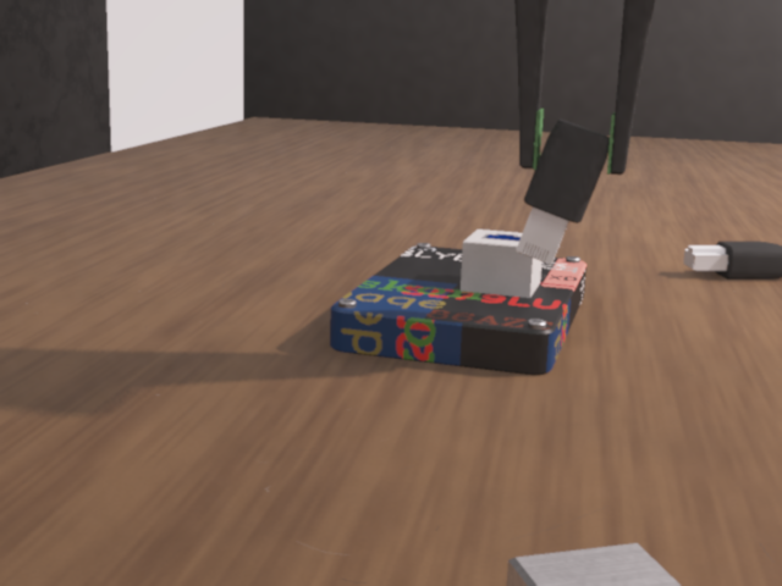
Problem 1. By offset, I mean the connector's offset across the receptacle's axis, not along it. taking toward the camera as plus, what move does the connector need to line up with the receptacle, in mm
-37 mm
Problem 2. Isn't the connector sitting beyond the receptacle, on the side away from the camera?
No
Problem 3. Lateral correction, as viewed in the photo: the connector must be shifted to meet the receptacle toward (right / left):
Left
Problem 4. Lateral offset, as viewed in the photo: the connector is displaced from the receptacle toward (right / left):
Right
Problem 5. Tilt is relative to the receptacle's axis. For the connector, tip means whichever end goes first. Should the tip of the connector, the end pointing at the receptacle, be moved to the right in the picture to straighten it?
Yes
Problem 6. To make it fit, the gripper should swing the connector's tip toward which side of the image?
Right
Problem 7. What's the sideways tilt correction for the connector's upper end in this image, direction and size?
Left, 17°
